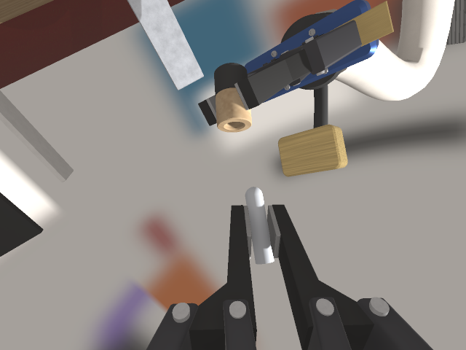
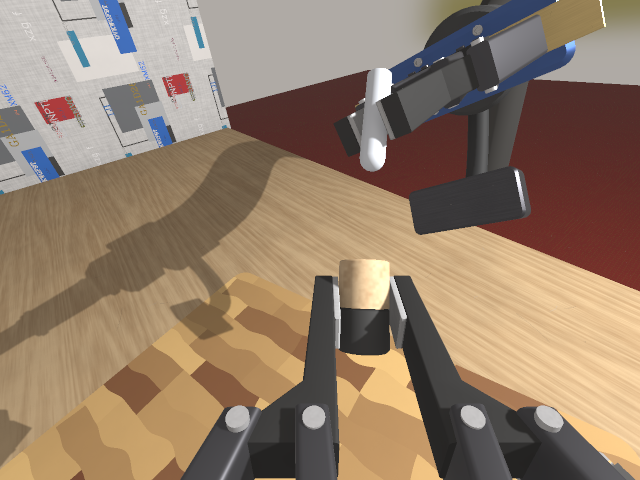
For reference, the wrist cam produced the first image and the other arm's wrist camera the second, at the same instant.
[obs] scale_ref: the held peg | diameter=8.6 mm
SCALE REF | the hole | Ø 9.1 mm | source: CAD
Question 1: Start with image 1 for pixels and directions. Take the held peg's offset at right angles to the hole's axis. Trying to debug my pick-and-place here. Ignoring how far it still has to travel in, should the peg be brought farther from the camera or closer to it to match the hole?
Closer

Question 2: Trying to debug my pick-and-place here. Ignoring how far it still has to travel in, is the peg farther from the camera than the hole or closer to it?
Farther

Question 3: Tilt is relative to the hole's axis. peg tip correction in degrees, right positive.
4

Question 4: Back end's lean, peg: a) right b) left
a

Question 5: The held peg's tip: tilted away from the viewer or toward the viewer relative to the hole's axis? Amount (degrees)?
away, 1 degree
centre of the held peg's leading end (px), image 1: (252, 187)
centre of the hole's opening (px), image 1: (234, 126)
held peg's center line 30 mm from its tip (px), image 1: (263, 251)
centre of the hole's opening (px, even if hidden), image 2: (364, 261)
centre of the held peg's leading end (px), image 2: (371, 170)
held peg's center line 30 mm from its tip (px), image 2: (378, 88)
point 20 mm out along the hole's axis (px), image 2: (364, 205)
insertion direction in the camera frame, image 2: [-0.03, 0.98, -0.17]
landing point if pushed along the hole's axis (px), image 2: (370, 259)
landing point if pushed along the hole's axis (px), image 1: (247, 130)

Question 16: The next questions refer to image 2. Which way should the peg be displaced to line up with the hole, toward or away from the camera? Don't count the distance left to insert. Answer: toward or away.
away

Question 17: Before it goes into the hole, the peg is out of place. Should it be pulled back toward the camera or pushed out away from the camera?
Pushed out
